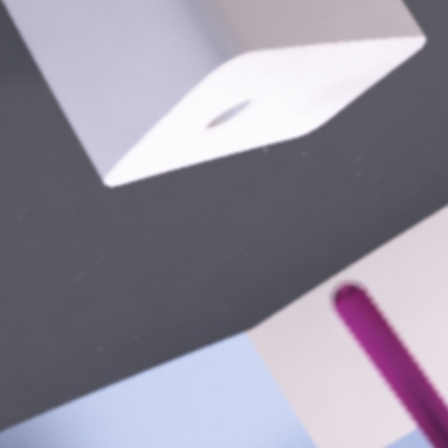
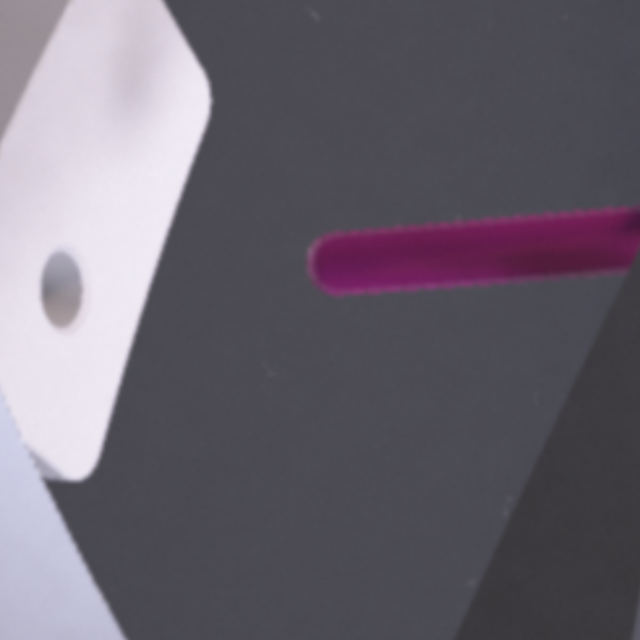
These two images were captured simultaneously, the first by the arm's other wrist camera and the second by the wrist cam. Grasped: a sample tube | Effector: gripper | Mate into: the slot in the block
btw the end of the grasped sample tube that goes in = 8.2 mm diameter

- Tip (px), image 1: (338, 283)
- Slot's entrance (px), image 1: (229, 117)
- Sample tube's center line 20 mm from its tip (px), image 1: (397, 366)
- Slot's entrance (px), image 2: (66, 289)
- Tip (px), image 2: (310, 265)
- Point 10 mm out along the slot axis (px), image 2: (120, 290)
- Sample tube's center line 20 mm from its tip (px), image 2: (444, 255)
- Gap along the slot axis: 38.8 mm
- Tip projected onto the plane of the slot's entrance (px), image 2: (86, 266)
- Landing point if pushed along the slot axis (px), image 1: (238, 120)
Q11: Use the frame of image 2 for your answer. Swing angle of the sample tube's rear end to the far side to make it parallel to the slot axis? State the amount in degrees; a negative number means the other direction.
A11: +2
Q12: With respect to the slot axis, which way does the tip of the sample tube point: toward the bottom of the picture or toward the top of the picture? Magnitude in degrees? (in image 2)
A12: 3° down
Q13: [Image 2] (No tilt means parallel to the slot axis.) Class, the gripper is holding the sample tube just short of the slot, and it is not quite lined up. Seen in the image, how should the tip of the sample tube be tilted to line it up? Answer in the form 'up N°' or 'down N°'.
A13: up 3°
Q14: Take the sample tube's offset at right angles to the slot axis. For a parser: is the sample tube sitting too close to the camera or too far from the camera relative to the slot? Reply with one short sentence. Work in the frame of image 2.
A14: It is too far from the camera.
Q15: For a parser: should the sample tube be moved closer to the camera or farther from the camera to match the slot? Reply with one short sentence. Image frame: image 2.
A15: It should be moved closer to the camera.
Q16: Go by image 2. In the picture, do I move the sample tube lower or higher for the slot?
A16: Move it lower in the picture.
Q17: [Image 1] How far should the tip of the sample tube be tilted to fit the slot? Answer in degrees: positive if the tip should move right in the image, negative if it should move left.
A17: +4°
